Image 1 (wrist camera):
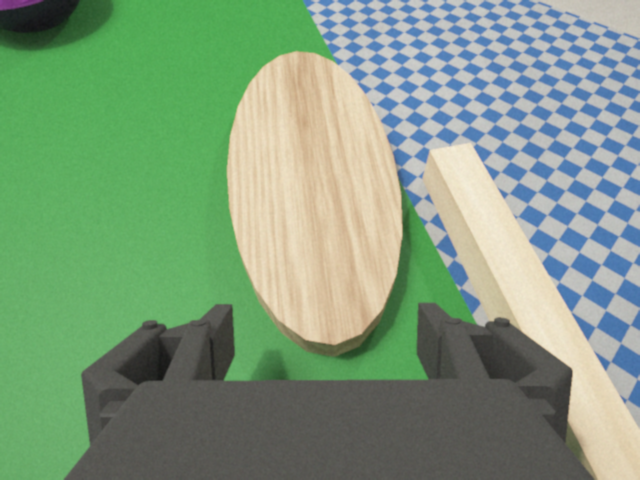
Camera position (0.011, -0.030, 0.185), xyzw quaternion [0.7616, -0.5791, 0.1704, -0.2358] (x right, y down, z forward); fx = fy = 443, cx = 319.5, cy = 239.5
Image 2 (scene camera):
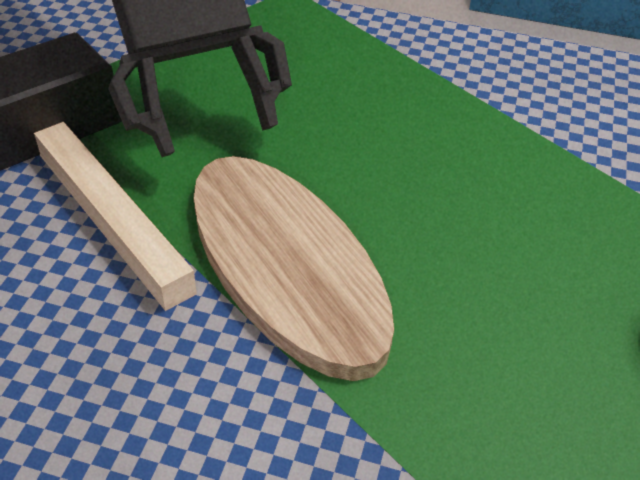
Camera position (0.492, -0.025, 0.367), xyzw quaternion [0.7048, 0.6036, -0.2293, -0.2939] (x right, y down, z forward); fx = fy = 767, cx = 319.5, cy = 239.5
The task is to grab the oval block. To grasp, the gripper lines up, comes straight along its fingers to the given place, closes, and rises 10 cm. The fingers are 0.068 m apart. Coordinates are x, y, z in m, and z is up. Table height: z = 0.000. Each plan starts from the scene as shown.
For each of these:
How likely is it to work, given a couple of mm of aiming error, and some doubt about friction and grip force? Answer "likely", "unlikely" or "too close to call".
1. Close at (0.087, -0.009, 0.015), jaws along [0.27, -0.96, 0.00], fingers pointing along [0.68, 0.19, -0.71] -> unlikely
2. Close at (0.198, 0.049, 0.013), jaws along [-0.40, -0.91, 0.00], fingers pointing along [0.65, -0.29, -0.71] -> unlikely
